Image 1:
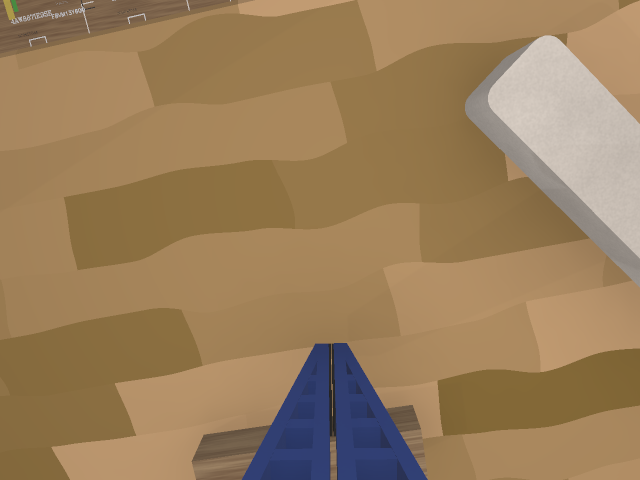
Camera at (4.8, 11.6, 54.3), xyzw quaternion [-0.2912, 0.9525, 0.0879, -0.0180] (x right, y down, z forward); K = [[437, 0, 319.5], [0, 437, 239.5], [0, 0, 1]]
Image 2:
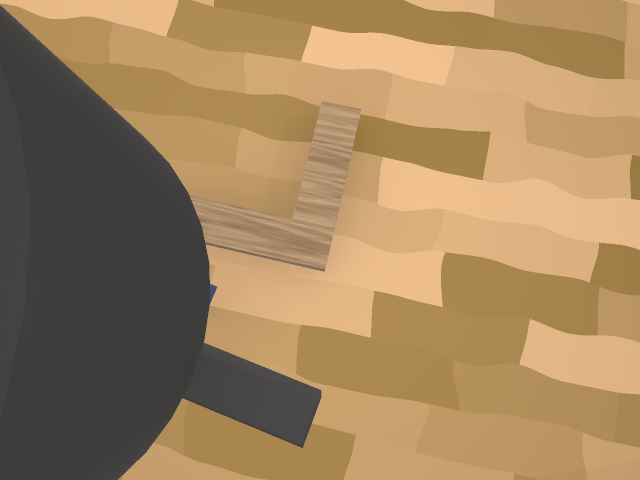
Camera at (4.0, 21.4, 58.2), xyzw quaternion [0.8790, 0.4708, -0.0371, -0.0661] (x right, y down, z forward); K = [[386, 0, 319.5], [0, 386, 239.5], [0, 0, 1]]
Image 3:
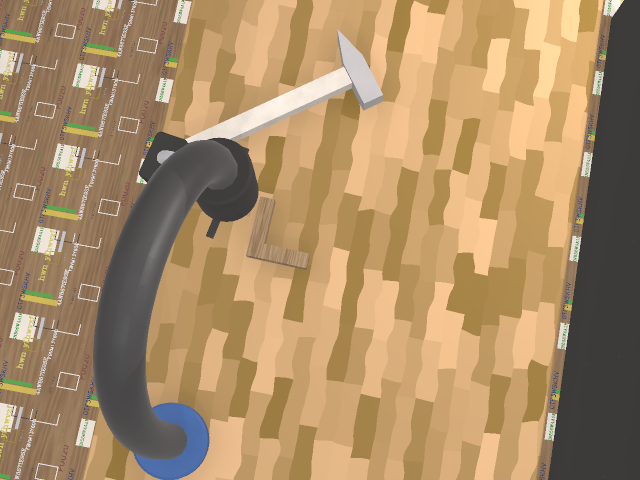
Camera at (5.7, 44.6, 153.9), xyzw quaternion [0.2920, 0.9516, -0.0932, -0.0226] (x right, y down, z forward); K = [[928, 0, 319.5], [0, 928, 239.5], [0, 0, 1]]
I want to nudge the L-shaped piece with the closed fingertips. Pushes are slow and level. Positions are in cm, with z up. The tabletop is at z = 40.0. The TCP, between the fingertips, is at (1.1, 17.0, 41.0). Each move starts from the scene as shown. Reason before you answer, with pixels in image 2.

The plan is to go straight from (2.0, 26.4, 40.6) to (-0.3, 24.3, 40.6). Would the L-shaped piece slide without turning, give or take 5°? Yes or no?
Center of mass: (282, 204)
Path: (385, 201) to (320, 186)
Looking along the push, its line passes 1.2 cm right of the center of mass.
Pushing on the right turns it counterclockwise.
Answer: No

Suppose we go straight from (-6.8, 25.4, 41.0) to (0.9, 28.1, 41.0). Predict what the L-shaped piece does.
Center of mass: (282, 204)
Path: (265, 64) to (403, 161)
Looking along the push, its line passes 5.0 cm left of the center of mass.
Pushing on the left turns it clockwise.
Answer: It slides, and turns clockwise by about 45° (seen from above).

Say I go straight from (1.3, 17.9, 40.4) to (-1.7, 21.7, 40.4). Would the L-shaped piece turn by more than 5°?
Center of mass: (282, 204)
Path: (222, 291) to (258, 193)
Looking along the push, its line passes 1.3 cm left of the center of mass.
Pushing on the left turns it clockwise.
Answer: Yes.

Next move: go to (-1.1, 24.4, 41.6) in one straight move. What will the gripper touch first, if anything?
Path of the gripper's tip: (200, 298) to (314, 164)
Height above the table: 1.0 cm to 1.6 cm
After 1.9 cm, a finger hits the L-shaped piece at (221, 244).
Answer: The L-shaped piece

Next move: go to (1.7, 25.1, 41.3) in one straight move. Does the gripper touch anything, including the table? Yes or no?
Path of the gripper's tip: (200, 298) to (360, 209)
Height above the table: 1.0 cm to 1.3 cm
After 2.5 cm, a finger hits the L-shaped piece at (242, 250).
Answer: Yes

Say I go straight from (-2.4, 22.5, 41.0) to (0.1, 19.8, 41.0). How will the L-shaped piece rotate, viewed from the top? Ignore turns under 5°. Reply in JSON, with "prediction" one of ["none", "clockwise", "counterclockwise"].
Center of mass: (282, 204)
Path: (263, 168) to (243, 245)
Looking along the push, its line passes 1.2 cm right of the center of mass.
Pushing on the right turns it counterclockwise.
Answer: {"prediction": "counterclockwise"}

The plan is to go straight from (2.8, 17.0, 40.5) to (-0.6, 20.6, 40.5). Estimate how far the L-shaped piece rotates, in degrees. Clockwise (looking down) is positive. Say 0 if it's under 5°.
Center of mass: (282, 204)
Path: (223, 331) to (251, 224)
Looking along the push, its line passes 1.2 cm left of the center of mass.
Pushing on the left turns it clockwise.
Answer: 13

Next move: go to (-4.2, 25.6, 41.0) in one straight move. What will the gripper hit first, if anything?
Path of the gripper's tip: (200, 298) to (297, 103)
Height above the table: 1.0 cm to 1.0 cm
After 1.8 cm, a finger hits the L-shaped piece at (209, 241).
Answer: The L-shaped piece
